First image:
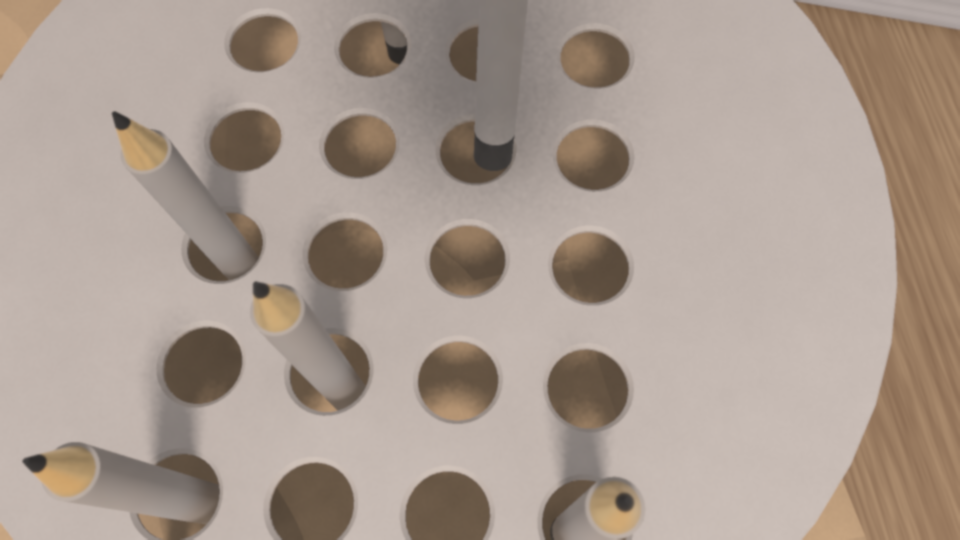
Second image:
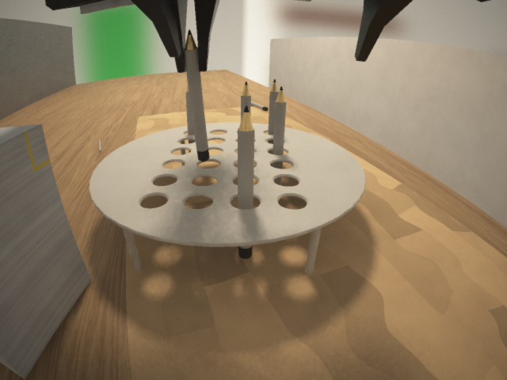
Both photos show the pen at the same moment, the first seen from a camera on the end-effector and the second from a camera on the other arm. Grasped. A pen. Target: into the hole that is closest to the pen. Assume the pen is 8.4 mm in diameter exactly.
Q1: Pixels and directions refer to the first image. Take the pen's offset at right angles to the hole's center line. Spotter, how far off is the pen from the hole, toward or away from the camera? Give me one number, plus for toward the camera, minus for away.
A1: +3.8 mm
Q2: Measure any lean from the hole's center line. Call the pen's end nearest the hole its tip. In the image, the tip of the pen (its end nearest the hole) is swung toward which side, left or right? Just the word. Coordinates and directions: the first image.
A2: left
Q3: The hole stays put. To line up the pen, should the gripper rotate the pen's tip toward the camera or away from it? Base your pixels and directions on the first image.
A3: Rotate the tip 13° away from the camera.
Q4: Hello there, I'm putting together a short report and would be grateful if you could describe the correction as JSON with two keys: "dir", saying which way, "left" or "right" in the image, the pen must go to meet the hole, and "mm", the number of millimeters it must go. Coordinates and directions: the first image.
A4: {"dir": "left", "mm": 3.6}
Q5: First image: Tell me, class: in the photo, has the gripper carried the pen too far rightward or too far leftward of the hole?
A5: It has carried it too far rightward.
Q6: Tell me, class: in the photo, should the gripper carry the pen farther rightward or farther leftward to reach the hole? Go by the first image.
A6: It should carry it farther leftward.
